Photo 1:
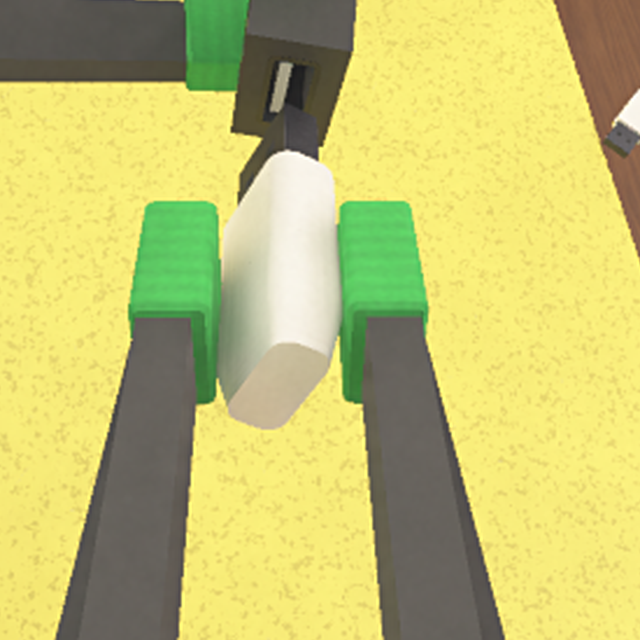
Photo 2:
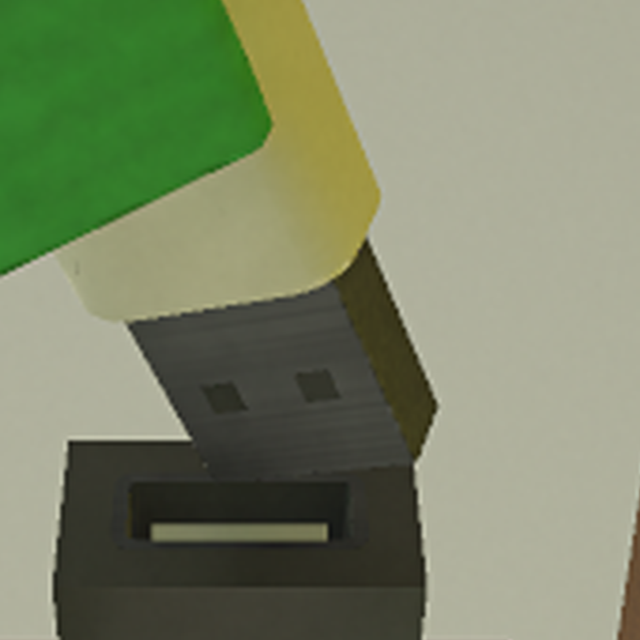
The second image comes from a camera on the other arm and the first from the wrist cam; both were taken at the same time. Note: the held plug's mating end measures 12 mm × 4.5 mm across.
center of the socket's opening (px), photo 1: (287, 94)
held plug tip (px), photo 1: (276, 146)
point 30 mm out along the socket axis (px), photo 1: (261, 323)
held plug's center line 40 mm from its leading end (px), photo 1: (277, 386)
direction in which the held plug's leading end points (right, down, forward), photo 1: [-0.02, -0.63, 0.78]
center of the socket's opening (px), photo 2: (239, 510)
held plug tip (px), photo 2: (325, 447)
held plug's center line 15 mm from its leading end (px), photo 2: (206, 206)
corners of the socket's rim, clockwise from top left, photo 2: (129, 482), (350, 482), (354, 540), (125, 540)
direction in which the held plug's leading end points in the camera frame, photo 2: [0.40, 0.64, 0.66]
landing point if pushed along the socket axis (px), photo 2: (322, 513)
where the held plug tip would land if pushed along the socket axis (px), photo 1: (280, 116)
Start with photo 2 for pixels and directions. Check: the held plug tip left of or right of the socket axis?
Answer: right
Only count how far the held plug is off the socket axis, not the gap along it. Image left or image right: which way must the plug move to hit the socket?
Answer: Image left
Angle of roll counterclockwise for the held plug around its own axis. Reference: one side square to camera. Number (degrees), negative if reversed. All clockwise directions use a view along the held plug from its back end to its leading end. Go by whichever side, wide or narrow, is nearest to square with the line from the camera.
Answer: -34
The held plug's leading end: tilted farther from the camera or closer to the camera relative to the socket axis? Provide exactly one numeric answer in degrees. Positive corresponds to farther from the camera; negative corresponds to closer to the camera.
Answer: -1
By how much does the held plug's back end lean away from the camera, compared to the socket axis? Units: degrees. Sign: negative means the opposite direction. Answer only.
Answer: 1
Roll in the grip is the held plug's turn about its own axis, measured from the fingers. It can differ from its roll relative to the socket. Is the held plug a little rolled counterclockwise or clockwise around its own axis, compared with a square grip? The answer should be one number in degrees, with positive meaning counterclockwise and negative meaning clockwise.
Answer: -29
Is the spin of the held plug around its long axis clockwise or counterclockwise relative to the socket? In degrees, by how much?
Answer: clockwise, 20 deg
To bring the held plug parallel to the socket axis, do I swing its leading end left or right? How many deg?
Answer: left, 24 deg
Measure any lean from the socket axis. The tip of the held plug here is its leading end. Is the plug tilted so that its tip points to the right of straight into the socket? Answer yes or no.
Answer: yes
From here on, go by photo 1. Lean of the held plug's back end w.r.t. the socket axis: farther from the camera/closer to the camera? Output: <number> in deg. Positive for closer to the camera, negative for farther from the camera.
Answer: 24
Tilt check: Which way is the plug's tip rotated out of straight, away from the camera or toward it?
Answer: The tip is rotated 24° away from the camera.
